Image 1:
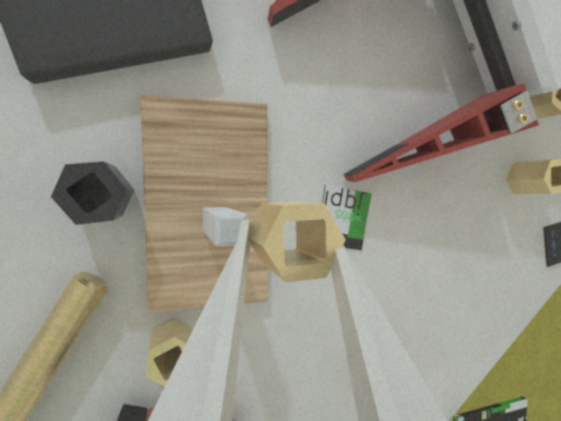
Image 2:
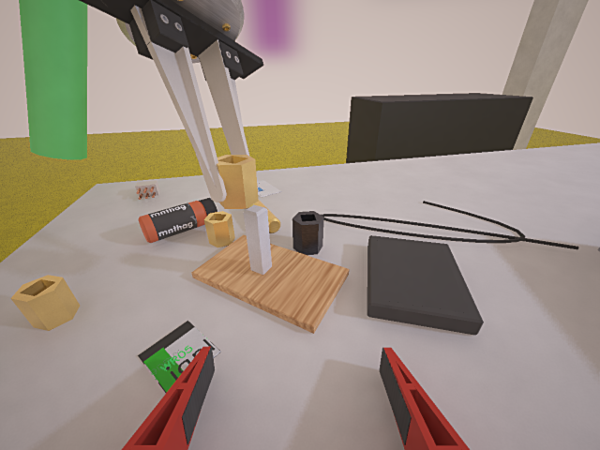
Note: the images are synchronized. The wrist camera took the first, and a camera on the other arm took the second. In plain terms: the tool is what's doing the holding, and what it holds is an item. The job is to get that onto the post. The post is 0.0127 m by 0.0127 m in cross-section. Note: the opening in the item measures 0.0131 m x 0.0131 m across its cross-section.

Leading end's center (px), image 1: (279, 232)
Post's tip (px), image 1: (232, 230)
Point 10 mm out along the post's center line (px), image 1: (236, 233)
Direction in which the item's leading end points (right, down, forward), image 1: [-0.28, -0.08, 0.96]
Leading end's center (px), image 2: (238, 201)
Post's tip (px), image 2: (255, 208)
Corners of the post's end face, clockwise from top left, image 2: (244, 210), (253, 204), (265, 207), (256, 213)
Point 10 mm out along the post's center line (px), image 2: (253, 195)
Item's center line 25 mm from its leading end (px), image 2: (233, 163)
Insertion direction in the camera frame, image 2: [0.01, 0.86, 0.50]
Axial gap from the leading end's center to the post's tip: 11.9 mm
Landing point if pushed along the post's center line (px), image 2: (240, 217)
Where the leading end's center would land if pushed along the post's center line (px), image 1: (270, 229)
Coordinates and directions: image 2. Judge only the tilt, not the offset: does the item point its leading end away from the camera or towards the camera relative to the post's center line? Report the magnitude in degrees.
0°
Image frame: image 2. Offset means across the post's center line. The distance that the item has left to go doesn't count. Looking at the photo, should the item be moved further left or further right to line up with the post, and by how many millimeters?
Further right, 10.4 mm
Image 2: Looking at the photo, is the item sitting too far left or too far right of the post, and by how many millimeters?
Too far left, 10.4 mm
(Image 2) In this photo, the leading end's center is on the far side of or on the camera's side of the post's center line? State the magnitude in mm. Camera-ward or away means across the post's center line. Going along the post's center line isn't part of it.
Camera's side, 11.3 mm
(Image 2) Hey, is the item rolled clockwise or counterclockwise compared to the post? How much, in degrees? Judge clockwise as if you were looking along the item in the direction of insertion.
Counterclockwise, 2°
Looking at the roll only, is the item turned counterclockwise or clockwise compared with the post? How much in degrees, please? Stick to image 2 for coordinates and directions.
Counterclockwise, 2°
